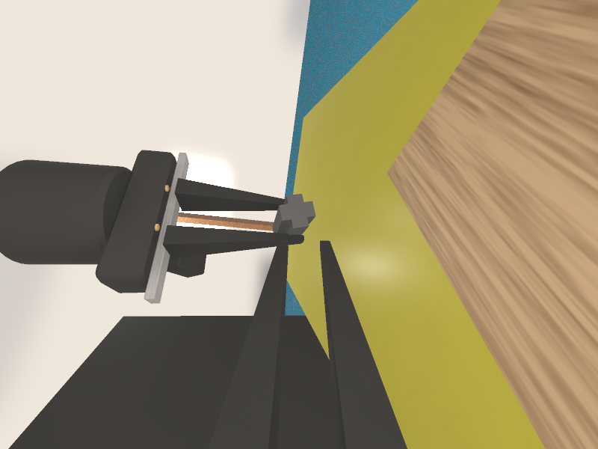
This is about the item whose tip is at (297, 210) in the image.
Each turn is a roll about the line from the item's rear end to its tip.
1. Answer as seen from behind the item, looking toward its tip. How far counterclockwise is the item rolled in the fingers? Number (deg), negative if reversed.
-10
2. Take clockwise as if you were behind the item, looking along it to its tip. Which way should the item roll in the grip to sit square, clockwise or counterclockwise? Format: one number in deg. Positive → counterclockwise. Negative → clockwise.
10
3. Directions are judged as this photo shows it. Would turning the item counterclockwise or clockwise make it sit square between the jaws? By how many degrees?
10° clockwise
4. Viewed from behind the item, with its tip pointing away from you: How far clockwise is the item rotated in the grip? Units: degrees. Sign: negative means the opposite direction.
10
